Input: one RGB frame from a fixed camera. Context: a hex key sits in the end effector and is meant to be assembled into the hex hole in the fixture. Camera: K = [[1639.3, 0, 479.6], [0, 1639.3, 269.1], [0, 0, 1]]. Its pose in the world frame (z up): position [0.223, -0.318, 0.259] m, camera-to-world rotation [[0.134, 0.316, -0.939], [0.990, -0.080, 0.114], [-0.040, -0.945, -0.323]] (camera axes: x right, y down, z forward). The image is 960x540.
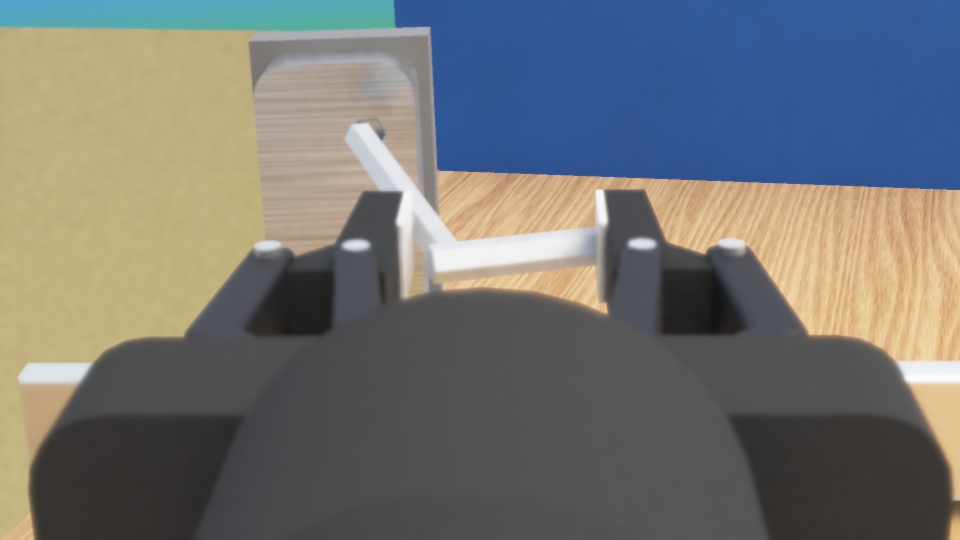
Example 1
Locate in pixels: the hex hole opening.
(368, 135)
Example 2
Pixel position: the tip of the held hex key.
(359, 136)
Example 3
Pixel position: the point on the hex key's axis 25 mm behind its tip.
(383, 169)
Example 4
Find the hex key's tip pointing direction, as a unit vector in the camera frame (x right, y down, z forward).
[-0.27, -0.36, 0.89]
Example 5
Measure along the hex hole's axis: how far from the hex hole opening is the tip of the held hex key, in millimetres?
21 mm
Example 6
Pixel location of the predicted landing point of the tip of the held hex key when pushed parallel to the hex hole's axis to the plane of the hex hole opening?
(368, 115)
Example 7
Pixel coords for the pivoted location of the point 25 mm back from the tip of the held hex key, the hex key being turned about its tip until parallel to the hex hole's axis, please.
(348, 165)
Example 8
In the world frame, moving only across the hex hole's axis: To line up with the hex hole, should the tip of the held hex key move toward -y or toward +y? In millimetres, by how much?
0 mm
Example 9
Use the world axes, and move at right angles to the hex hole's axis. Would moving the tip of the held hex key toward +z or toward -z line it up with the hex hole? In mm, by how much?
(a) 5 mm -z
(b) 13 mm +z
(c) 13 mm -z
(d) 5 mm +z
a
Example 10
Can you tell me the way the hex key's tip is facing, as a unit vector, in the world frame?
[-0.99, -0.14, 0.06]
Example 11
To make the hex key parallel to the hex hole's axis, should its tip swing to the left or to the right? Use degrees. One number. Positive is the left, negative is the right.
-17
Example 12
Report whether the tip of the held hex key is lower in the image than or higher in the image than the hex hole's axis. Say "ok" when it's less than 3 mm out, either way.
higher
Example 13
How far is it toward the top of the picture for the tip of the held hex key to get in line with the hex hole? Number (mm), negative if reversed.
-5
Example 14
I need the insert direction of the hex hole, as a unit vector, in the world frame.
[-0.99, 0.16, 0.00]
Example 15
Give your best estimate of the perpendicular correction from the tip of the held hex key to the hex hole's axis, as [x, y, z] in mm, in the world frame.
[0.0, -0.1, -4.9]
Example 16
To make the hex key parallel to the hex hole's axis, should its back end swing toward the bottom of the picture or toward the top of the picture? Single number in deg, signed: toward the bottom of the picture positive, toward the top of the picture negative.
-3
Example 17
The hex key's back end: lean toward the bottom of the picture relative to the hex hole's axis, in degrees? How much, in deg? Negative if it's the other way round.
3
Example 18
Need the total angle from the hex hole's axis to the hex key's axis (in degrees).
18
